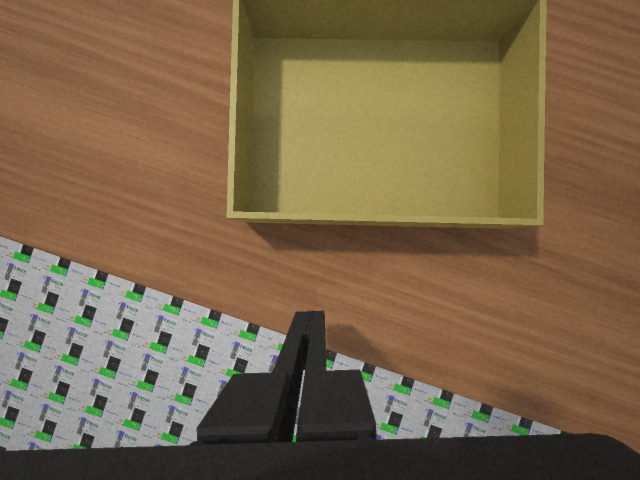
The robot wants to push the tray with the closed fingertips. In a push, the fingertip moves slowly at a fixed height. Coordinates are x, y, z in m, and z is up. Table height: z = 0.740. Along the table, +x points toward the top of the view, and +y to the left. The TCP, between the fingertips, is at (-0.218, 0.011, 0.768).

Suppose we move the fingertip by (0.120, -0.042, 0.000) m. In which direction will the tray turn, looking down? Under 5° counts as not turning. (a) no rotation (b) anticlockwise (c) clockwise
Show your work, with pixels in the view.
The push goes from (310, 324) to (375, 142).
In the view, it goes mostly up.
The center of mass is at (377, 124). Projected to the push's height, it's at (383, 111).
The push's line passes through the center of mass.
Pushing up, through the center of mass, slides it with almost no turn.
Answer: a

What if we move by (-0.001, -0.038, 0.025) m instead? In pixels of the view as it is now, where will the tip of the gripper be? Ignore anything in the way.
(376, 342)
